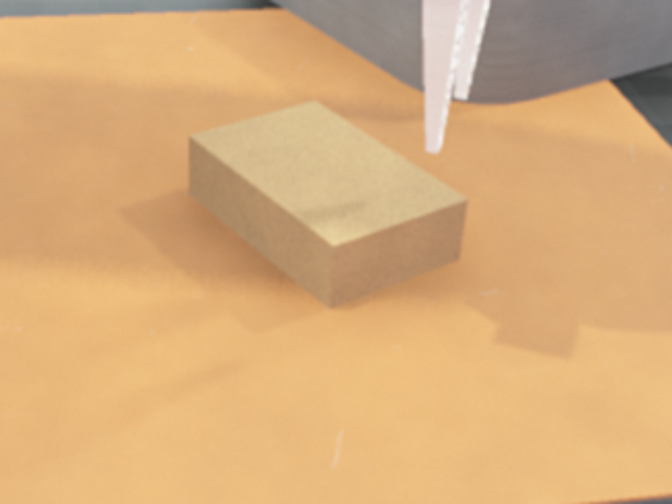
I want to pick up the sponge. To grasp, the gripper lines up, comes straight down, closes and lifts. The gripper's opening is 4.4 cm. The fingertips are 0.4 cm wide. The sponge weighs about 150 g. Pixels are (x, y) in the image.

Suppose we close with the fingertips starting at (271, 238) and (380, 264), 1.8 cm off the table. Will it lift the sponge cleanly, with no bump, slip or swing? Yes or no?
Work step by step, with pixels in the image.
Way in: clear.
The fingers overlap it by 1.0 cm from their tips.
They meet a corner or a slope.
That's too steep for friction to hold.
Answer: No
